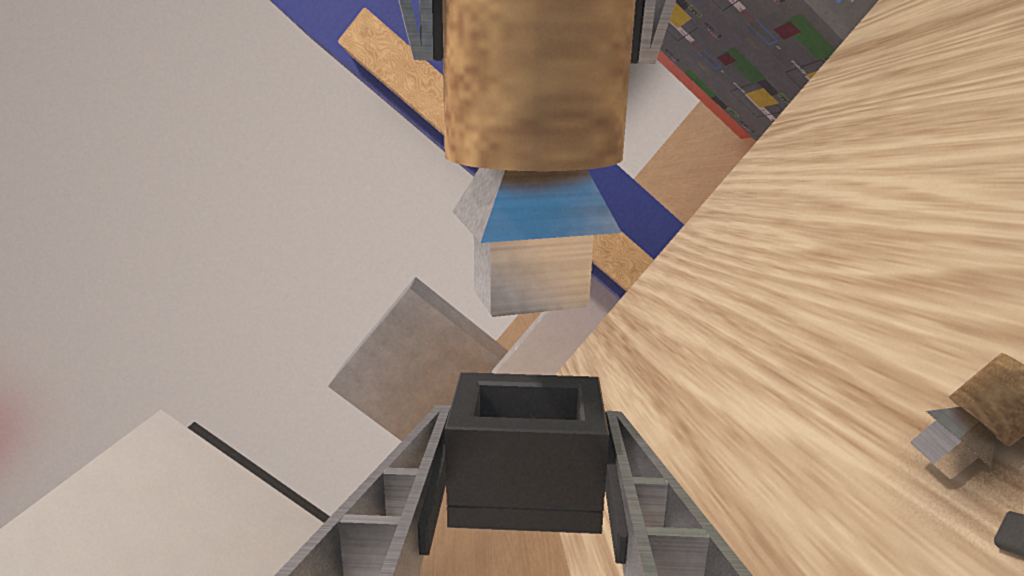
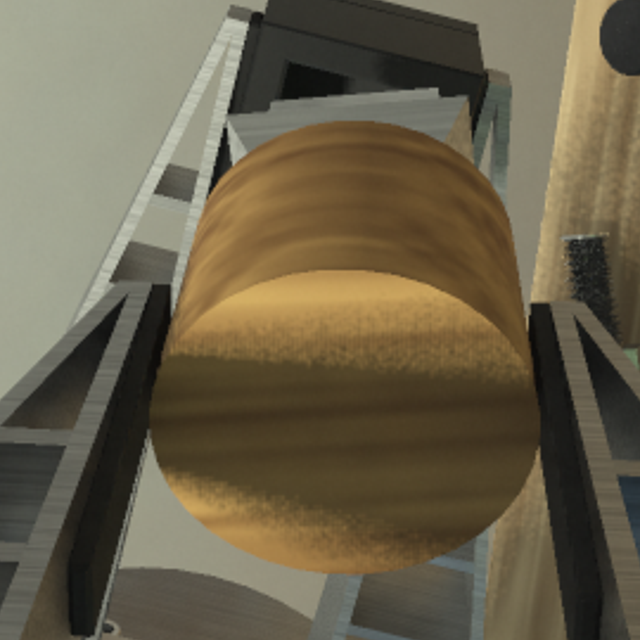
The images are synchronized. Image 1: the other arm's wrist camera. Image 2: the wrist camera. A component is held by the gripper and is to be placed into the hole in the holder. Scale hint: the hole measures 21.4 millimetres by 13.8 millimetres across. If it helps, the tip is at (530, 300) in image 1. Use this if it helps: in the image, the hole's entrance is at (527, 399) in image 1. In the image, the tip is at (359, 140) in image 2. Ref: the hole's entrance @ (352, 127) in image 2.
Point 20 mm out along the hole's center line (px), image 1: (529, 309)
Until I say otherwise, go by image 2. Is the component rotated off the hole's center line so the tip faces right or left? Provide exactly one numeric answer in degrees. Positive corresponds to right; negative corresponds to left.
0
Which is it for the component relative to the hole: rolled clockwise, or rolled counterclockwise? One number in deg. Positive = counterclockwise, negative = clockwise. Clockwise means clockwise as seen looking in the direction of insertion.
20
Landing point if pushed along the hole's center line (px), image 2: (363, 85)
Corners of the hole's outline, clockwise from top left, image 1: (479, 382), (578, 385), (581, 418), (472, 414)
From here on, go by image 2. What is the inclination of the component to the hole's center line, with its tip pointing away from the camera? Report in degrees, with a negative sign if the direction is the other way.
-2
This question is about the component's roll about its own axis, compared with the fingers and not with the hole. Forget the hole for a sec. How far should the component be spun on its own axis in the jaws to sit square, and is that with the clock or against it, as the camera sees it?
8 degrees with the clock
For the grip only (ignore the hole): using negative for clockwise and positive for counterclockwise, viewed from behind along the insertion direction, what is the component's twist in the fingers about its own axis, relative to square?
8°
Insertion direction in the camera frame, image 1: [-0.01, 0.94, 0.33]
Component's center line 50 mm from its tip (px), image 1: (537, 40)
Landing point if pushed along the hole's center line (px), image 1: (528, 385)
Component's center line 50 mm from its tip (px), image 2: (347, 358)
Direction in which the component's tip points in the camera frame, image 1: [-0.02, 0.93, 0.36]
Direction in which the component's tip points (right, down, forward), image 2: [0.07, -0.32, 0.94]
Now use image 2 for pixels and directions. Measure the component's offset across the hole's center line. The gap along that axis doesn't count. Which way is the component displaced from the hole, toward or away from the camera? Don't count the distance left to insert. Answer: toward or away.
toward
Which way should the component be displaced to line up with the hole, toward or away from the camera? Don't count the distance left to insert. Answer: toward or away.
away
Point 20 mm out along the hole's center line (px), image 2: (348, 186)
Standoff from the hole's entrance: 19.5 mm
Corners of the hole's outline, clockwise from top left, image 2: (288, 63), (440, 100), (414, 190), (266, 153)
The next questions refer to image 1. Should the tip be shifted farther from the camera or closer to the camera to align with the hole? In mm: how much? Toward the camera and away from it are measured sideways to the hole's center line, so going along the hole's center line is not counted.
Closer, 6.3 mm
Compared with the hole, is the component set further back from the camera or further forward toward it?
Further back
